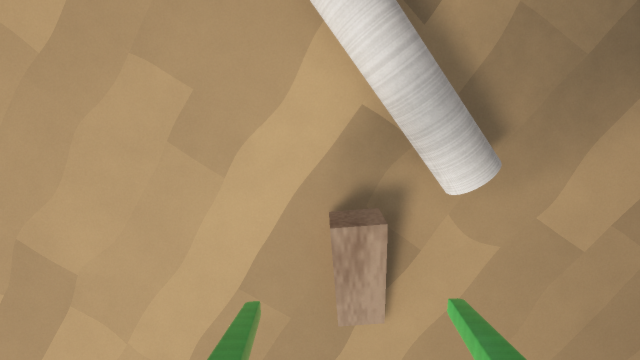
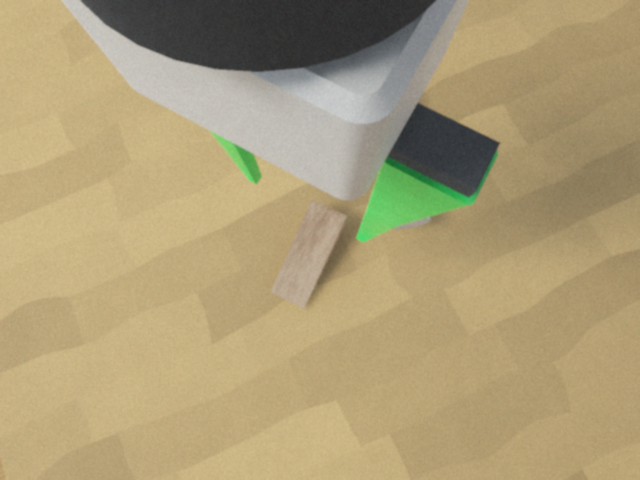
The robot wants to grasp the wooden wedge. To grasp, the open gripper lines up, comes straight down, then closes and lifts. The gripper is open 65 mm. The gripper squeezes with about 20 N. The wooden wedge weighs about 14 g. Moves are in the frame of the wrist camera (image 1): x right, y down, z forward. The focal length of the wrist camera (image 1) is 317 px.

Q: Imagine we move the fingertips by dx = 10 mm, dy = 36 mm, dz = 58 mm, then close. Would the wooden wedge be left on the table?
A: Yes.

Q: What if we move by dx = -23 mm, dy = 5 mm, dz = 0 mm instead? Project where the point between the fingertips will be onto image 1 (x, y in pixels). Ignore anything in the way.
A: (288, 321)

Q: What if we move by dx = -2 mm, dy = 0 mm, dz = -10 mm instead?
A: (350, 319)
